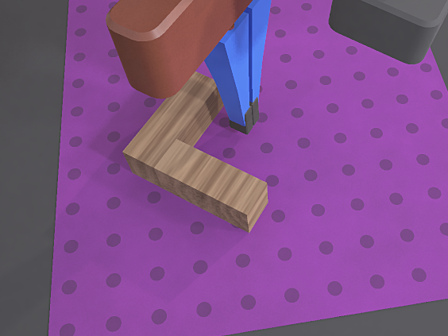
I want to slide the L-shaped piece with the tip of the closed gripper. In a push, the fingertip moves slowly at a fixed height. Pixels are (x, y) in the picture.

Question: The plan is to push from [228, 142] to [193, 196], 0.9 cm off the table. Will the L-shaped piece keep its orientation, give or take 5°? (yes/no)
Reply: no
